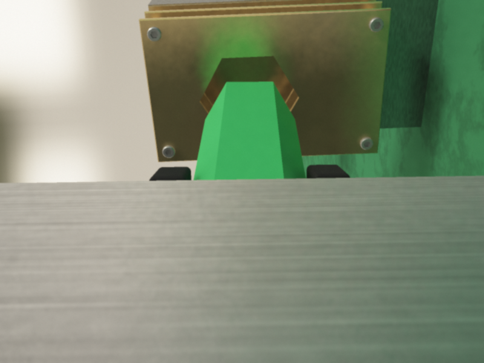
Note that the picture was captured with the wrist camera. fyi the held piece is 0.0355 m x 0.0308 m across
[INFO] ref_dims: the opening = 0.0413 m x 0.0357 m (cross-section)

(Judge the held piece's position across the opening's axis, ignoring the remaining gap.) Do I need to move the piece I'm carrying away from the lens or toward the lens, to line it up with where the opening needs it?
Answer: I need to move it toward the lens.
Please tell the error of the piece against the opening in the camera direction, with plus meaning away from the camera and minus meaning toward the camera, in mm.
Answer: +3.4 mm
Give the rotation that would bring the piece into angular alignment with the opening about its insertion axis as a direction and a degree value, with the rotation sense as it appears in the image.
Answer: anticlockwise 2 deg
